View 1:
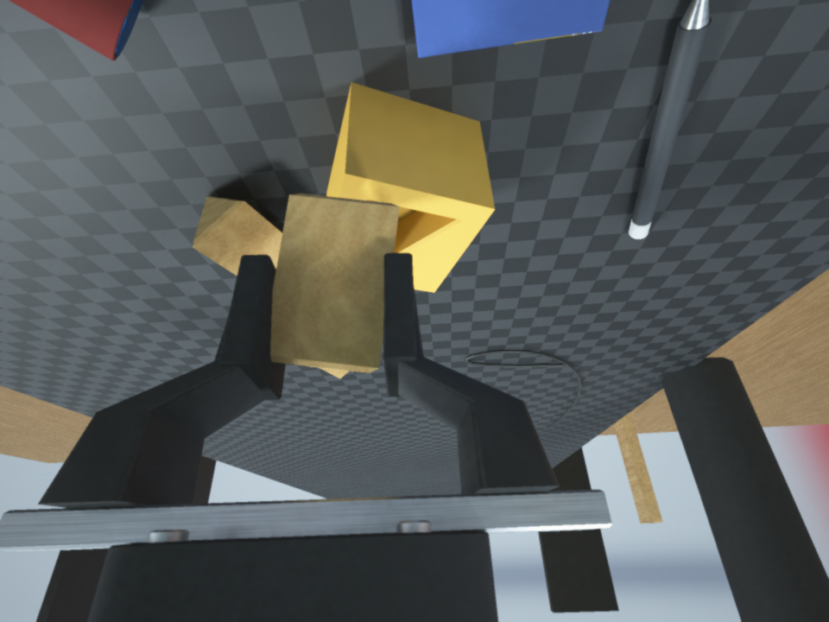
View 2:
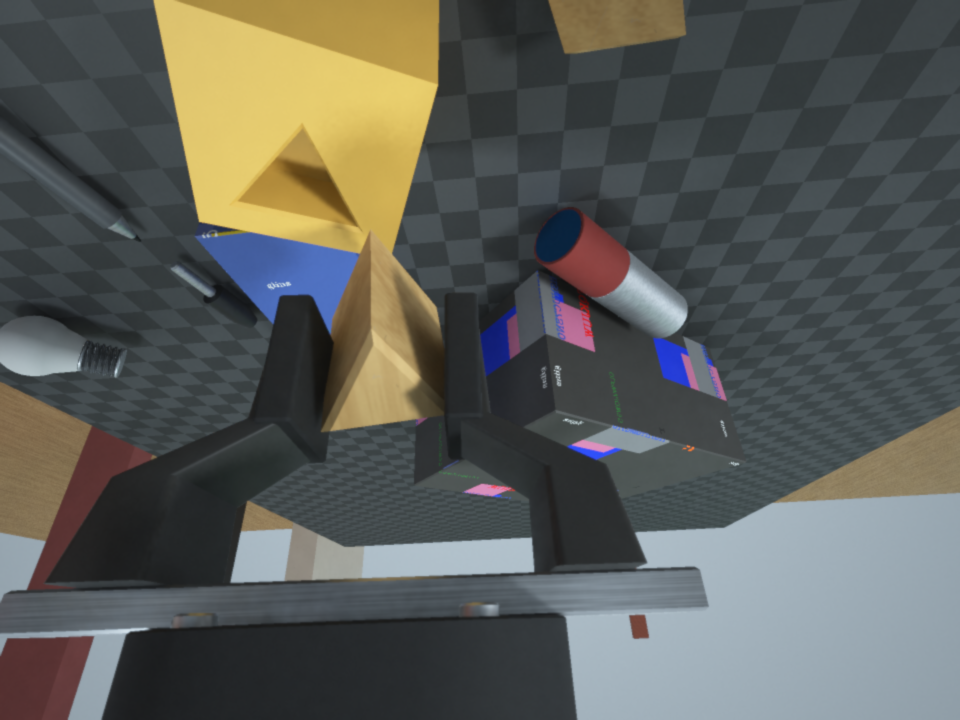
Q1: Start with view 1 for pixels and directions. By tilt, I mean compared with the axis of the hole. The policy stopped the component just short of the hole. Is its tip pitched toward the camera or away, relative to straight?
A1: Its tip is pitched toward the camera.

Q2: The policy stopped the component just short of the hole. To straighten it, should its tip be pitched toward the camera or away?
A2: Its tip should be pitched away from the camera.

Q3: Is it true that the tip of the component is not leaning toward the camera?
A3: No

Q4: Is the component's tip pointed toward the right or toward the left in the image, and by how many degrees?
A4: Toward the right, 7°

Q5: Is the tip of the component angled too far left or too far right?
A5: Too far right

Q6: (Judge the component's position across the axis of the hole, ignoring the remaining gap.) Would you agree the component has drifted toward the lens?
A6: Yes

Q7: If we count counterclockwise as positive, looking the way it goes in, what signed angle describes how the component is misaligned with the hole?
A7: 18°

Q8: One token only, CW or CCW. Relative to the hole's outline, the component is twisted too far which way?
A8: CCW

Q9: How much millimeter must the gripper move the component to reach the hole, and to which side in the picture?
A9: 15.8 mm to the right

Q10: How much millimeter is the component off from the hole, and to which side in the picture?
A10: 15.8 mm to the left

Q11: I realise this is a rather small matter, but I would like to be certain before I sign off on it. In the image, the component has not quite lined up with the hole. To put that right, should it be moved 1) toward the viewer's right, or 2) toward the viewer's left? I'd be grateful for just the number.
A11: 1
